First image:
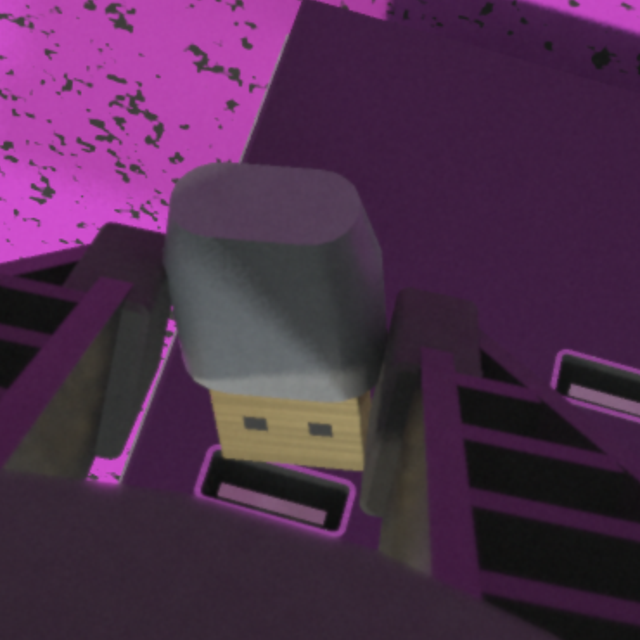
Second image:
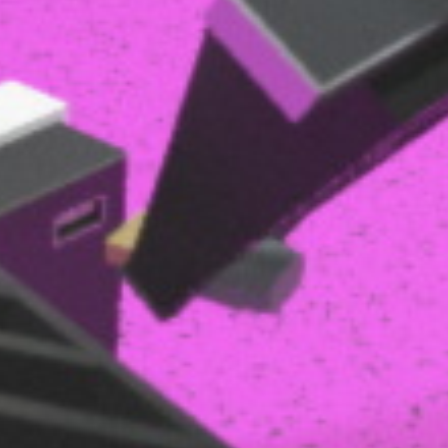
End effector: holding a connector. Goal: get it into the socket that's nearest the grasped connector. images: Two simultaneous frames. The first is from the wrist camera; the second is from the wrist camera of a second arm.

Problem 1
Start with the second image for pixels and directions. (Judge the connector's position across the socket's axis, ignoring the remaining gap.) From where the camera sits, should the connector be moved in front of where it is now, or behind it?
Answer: behind

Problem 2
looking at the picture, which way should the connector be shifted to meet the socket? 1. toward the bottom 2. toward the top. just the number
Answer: 1

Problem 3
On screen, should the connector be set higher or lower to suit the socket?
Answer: lower

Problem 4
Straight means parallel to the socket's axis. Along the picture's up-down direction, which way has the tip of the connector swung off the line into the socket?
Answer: Downward

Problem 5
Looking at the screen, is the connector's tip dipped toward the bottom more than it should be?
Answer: Yes

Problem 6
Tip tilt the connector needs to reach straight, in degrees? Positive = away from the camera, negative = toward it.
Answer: +8.4°

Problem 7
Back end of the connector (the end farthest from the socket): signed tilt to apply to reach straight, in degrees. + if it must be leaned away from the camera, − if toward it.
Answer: -8.4°

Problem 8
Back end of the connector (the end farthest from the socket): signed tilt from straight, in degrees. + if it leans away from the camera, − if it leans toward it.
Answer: 8.4°

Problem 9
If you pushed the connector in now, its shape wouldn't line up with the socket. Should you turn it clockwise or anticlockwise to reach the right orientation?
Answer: Turn it clockwise.

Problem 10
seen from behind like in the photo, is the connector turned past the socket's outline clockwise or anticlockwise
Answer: anticlockwise
